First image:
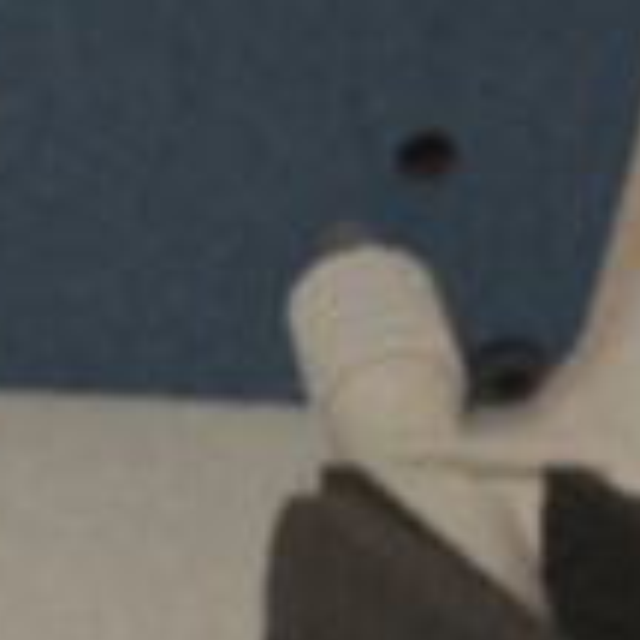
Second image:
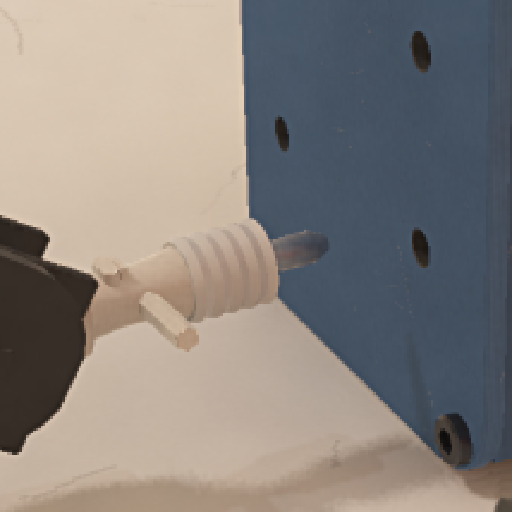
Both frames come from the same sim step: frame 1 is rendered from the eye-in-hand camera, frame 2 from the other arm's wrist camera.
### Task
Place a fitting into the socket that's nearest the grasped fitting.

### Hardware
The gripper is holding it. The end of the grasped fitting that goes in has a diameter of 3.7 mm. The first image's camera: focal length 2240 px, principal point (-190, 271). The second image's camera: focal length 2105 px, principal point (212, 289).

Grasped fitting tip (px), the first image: (338, 228)
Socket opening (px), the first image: (426, 157)
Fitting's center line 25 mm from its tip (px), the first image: (412, 476)
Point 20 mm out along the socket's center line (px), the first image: (468, 333)
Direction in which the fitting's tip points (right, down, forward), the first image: [0.00, -0.62, 0.78]
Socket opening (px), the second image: (420, 248)
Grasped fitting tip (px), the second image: (325, 242)
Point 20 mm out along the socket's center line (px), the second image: (254, 285)
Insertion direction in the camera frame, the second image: [0.92, -0.21, 0.32]
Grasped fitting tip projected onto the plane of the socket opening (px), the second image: (391, 228)
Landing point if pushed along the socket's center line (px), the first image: (326, 159)
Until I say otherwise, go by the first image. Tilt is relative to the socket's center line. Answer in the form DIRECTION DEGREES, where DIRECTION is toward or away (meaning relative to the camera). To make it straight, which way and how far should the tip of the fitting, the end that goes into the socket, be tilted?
away 2
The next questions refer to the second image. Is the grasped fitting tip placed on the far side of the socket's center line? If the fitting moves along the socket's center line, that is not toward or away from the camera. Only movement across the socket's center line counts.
Yes
